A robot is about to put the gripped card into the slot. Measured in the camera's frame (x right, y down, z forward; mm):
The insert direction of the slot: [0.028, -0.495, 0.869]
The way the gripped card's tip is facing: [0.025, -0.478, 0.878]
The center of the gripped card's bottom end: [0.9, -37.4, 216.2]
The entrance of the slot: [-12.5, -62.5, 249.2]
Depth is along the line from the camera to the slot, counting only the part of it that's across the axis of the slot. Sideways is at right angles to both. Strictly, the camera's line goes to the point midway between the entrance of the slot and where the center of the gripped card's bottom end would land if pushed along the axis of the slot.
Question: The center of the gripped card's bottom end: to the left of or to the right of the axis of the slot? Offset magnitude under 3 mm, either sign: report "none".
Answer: Right

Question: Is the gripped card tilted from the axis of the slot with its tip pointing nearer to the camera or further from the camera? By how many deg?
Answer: Further, 1°

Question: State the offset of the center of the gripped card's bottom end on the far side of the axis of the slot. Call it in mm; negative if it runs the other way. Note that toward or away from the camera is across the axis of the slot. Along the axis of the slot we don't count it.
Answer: +3.0
